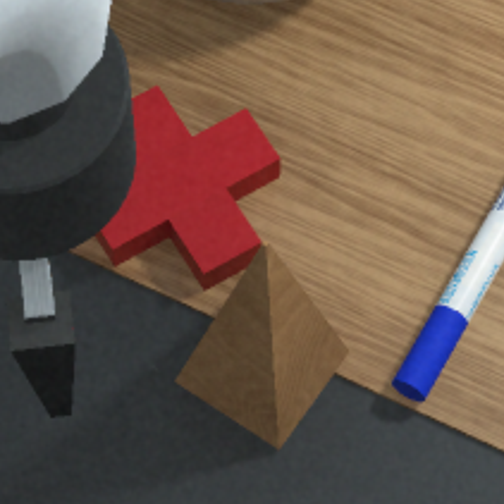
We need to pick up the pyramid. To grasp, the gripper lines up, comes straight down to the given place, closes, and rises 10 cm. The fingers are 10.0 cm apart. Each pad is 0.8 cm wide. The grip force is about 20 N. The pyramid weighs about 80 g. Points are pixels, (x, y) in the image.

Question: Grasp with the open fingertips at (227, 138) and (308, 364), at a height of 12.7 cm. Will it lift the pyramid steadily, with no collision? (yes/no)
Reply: yes
